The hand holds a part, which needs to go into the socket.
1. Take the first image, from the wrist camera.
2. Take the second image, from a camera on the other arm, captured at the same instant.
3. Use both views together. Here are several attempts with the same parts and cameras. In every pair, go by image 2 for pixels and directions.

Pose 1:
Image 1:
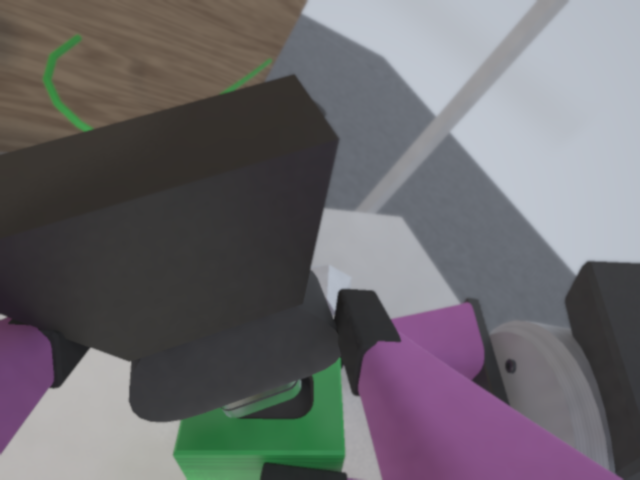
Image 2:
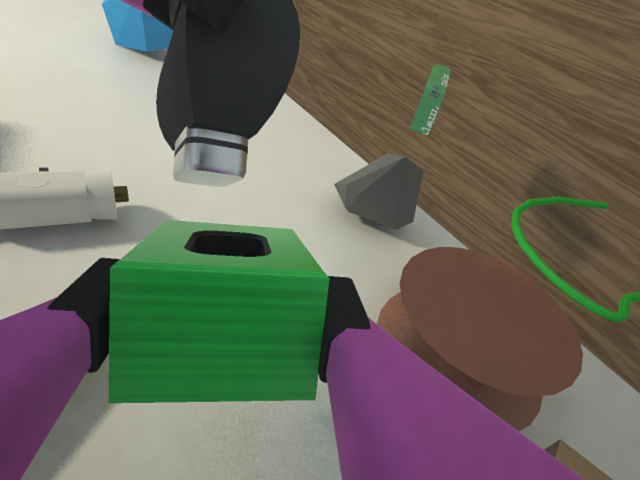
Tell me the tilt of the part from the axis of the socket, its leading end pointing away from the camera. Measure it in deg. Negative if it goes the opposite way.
-11

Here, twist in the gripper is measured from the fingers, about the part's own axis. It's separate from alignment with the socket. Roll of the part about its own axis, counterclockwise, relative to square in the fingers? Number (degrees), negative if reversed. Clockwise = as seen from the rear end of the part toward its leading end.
13

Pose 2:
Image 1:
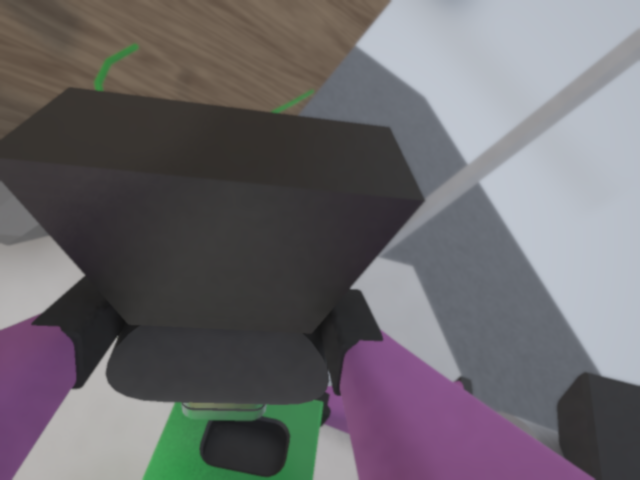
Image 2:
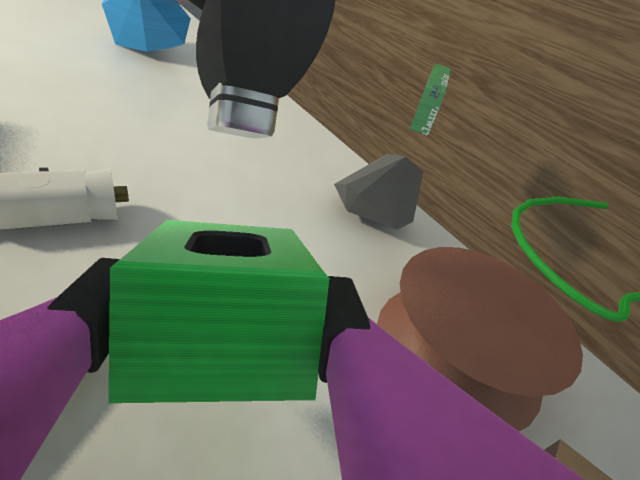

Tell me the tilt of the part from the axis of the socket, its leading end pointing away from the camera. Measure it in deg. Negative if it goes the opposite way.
-1

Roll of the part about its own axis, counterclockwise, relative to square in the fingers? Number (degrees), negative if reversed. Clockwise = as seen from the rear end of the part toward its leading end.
0

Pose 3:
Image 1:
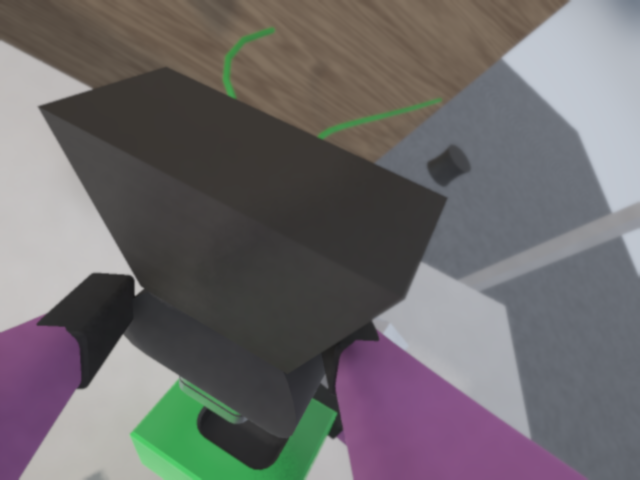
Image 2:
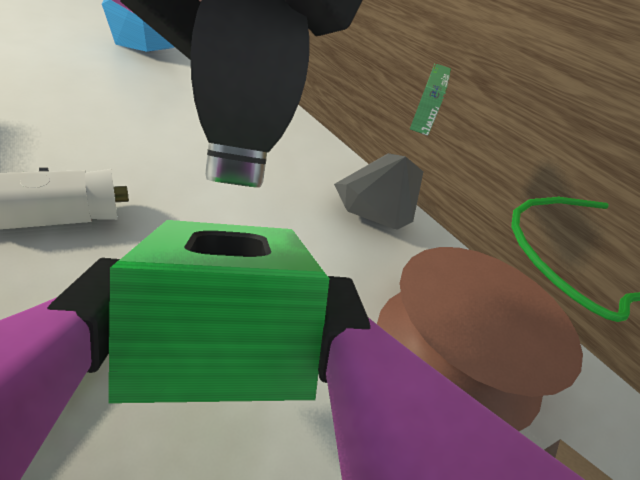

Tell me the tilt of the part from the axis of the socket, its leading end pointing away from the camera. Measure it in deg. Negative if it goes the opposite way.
4

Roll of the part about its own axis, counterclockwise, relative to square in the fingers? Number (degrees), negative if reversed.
-29

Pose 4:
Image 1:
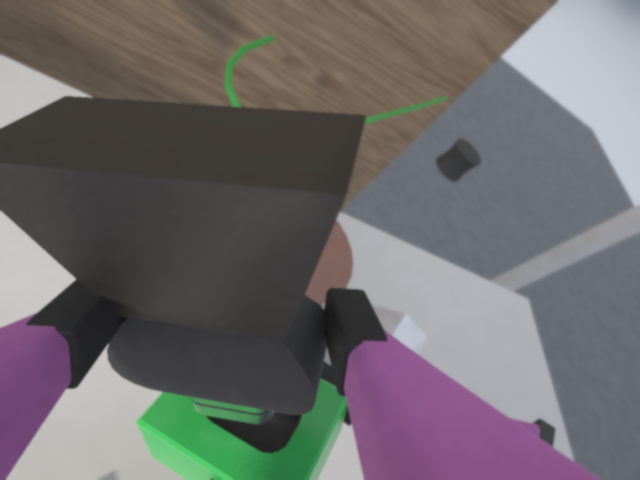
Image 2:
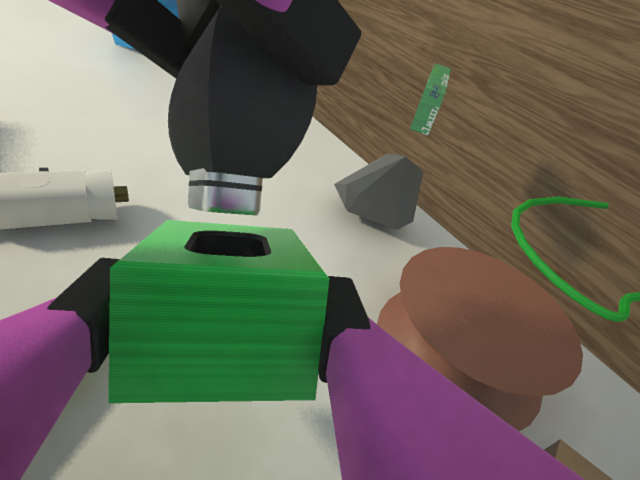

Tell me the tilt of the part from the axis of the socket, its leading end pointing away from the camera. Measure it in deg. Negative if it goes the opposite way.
-6

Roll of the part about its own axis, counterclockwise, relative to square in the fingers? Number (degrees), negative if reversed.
-14

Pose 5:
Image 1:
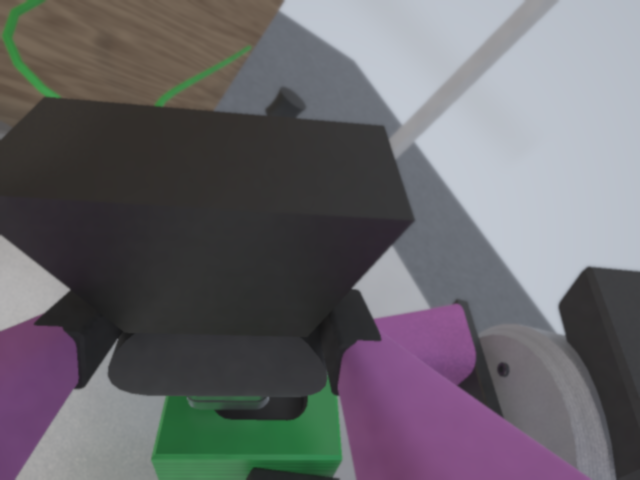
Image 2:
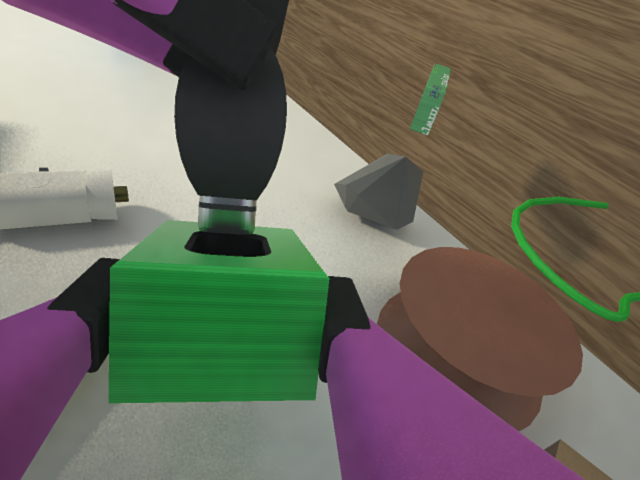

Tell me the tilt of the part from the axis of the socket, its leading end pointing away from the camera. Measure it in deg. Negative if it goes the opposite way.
-2

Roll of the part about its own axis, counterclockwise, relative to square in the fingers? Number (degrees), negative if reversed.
0

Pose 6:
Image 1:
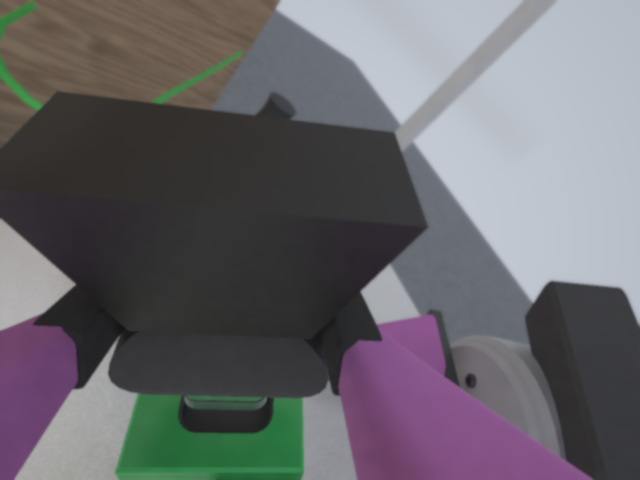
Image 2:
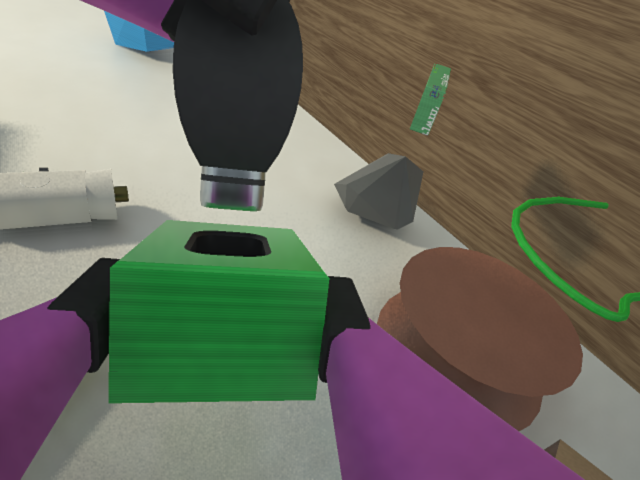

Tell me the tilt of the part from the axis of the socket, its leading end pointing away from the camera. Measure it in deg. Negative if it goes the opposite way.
0

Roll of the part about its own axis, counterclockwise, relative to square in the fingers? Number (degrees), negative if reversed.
0
